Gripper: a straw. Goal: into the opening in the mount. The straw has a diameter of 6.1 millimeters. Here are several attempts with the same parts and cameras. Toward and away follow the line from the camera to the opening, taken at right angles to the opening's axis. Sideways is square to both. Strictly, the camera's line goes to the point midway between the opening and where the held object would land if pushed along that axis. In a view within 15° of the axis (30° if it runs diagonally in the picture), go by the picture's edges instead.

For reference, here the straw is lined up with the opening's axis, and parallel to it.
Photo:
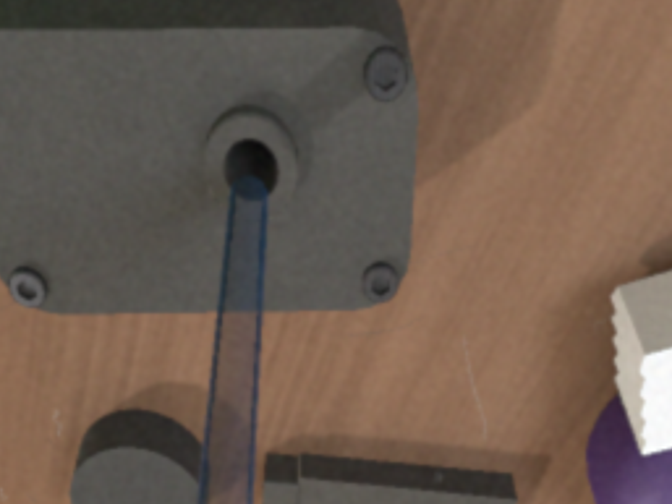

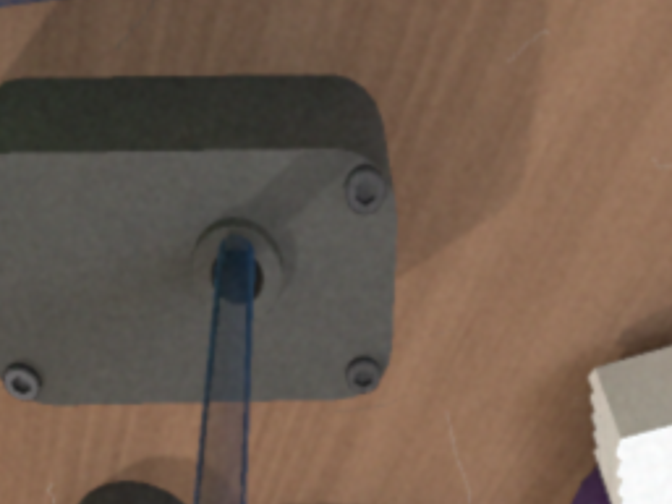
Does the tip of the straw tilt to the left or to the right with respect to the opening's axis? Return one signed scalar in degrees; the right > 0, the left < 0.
0

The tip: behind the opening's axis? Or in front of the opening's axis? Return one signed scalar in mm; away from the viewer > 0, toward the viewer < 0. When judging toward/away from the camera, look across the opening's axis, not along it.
-4.6
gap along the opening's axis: 2.0 mm

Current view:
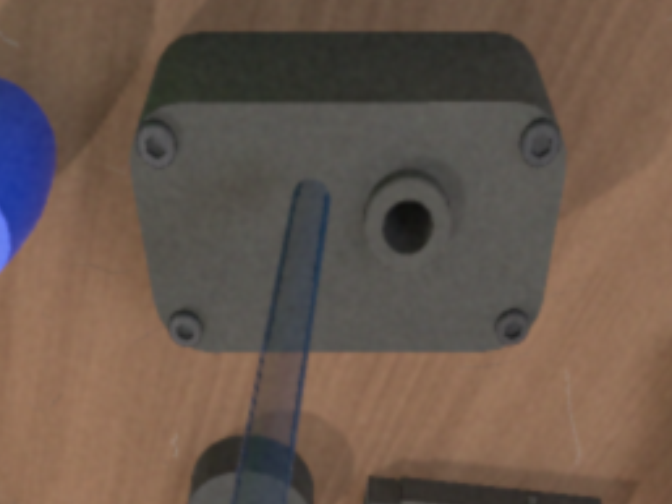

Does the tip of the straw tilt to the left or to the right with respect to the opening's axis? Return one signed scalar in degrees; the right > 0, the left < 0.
+4

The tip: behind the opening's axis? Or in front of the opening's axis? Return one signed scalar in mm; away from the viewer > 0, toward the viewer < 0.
-11.6
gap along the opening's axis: 15.3 mm

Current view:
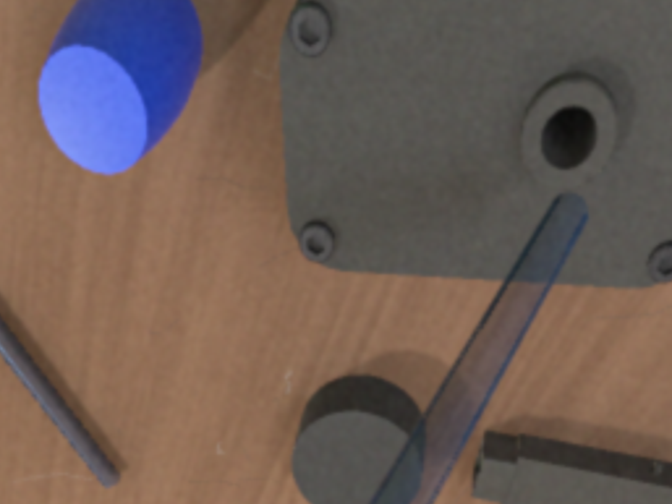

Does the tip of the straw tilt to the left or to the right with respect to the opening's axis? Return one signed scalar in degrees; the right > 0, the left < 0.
+15

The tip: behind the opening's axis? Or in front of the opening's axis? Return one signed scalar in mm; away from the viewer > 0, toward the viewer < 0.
+1.7
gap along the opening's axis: 23.0 mm

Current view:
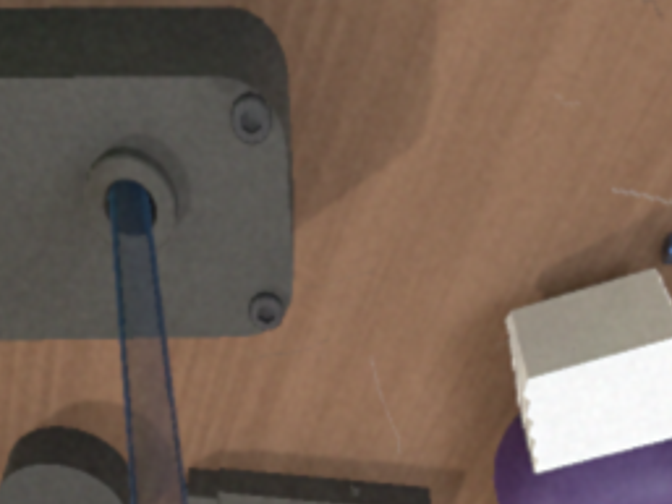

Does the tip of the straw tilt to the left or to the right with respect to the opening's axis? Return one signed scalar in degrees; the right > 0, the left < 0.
-8

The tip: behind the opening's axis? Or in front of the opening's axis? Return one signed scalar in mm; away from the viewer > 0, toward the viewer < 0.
-8.0
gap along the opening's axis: 15.3 mm

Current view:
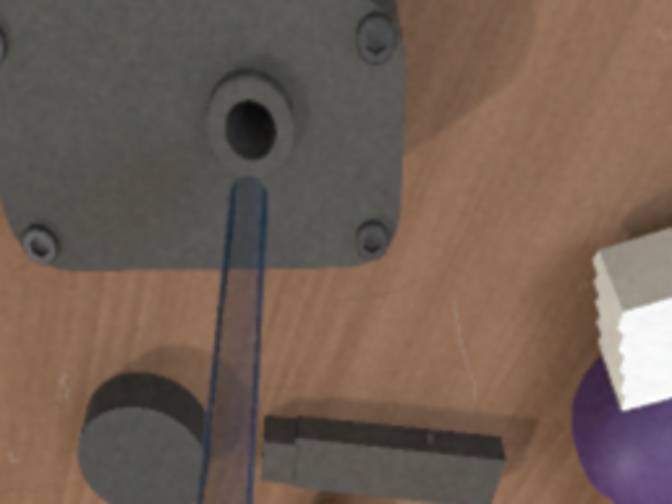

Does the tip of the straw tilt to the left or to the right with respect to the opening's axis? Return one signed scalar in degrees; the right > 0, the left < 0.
0

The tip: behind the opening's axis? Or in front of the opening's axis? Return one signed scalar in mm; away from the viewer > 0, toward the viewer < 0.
-0.5
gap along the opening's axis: 27.2 mm

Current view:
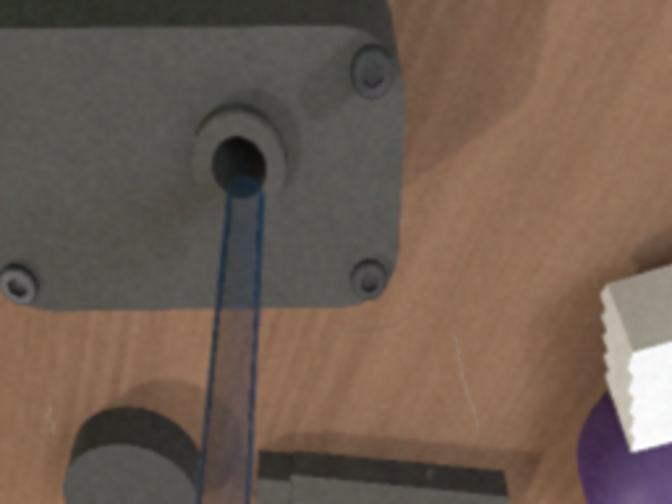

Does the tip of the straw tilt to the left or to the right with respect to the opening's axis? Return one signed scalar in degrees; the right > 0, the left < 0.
0

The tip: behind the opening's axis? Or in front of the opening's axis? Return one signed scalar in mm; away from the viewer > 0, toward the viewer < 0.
-0.4
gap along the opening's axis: 11.4 mm

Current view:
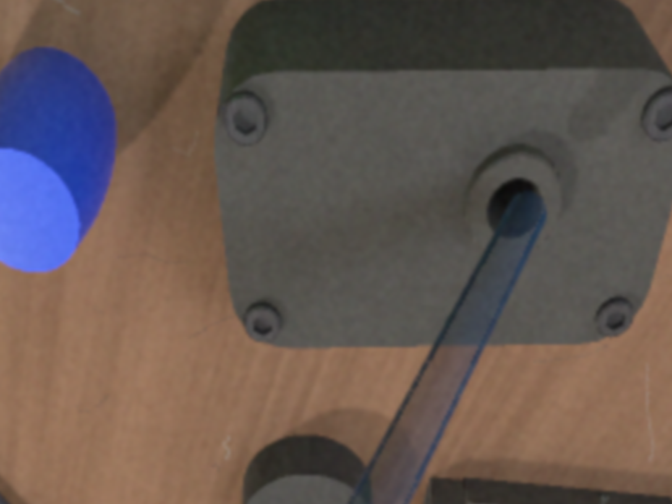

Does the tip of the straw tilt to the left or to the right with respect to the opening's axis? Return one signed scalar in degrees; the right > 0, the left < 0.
+19

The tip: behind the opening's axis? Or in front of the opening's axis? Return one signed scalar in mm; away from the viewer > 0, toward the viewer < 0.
-3.2
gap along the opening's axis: 10.2 mm
